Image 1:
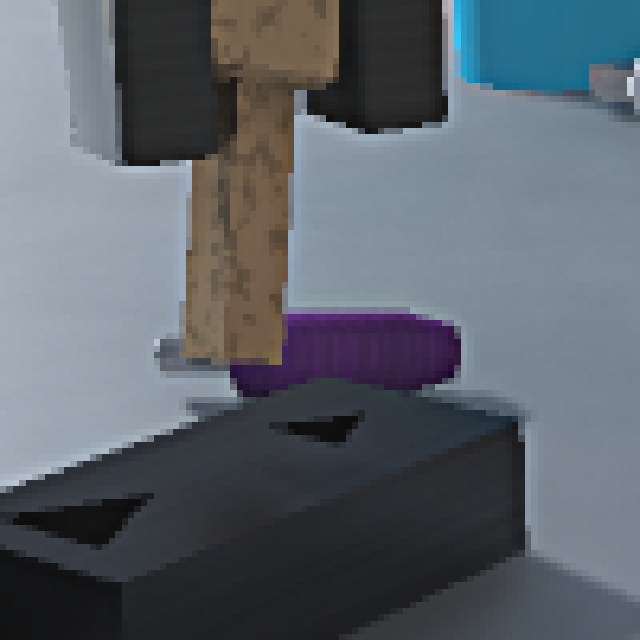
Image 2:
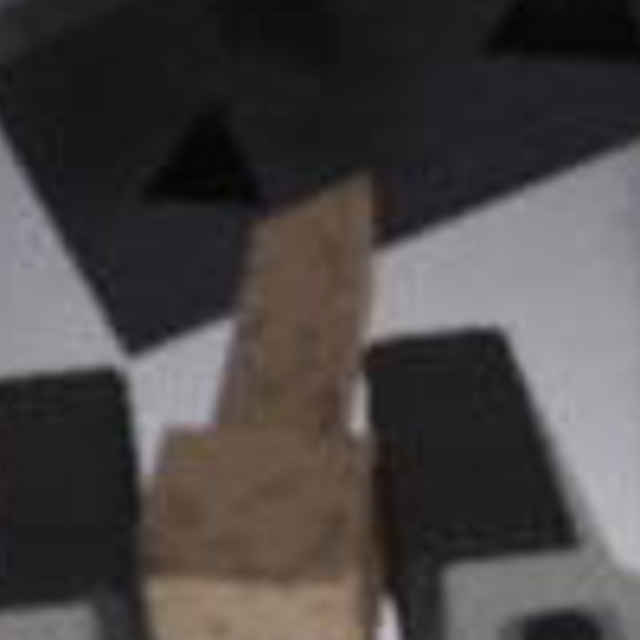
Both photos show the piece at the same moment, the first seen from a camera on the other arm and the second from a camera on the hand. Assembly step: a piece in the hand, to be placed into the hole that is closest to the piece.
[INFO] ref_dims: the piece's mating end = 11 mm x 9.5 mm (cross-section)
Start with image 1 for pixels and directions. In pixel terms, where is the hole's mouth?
(324, 428)

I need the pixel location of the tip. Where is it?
(228, 361)

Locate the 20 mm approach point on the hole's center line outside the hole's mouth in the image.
(314, 253)

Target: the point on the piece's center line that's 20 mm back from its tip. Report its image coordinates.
(239, 177)

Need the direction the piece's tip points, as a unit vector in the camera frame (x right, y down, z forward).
[-0.04, 1.00, -0.08]

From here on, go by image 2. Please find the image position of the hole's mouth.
(207, 169)

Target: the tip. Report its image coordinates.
(333, 226)

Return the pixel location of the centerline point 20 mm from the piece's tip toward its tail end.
(300, 394)

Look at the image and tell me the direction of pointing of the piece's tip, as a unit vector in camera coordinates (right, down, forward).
[0.13, -0.66, 0.74]

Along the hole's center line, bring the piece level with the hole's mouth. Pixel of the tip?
(324, 181)

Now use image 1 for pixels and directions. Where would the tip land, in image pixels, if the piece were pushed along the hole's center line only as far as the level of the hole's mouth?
(233, 440)

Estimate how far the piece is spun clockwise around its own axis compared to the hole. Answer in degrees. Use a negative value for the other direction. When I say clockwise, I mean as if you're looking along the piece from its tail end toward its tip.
19

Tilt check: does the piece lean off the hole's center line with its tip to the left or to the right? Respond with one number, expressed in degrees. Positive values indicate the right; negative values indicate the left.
-7

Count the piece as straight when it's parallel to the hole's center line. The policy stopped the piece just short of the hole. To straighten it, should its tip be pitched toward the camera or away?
Its tip should be pitched away from the camera.

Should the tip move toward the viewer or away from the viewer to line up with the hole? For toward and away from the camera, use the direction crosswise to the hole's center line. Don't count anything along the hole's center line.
away
